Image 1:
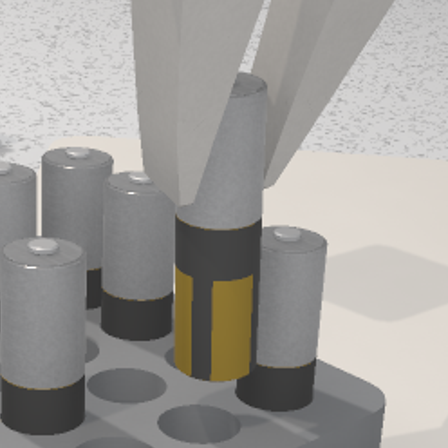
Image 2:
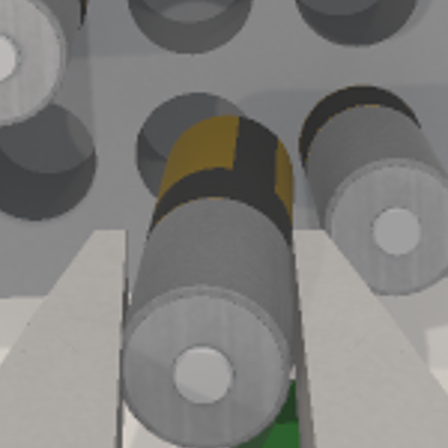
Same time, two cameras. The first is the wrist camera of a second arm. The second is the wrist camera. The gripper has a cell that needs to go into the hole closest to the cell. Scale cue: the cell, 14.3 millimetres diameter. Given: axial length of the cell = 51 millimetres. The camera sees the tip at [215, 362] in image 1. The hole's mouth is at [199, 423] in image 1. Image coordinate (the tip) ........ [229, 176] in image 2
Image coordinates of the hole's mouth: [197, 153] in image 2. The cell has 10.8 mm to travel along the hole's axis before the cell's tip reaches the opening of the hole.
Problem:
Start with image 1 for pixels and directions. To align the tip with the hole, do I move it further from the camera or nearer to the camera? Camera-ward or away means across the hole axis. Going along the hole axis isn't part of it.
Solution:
Nearer
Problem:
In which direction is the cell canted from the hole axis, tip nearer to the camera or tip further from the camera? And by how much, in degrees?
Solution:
Further, 4°
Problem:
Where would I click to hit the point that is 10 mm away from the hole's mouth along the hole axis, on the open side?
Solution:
[202, 372]
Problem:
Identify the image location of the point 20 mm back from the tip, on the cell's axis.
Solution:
[217, 257]
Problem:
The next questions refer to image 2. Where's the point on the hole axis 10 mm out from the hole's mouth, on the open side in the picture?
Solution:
[198, 177]
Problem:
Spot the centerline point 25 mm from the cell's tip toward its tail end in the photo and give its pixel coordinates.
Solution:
[218, 258]
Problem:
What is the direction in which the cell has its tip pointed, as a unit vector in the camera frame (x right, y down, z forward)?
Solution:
[0.07, -0.19, 0.98]
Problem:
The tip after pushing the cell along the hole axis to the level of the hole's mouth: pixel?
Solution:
[226, 149]
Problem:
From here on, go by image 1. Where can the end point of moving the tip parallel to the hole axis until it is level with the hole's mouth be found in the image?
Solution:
[212, 417]
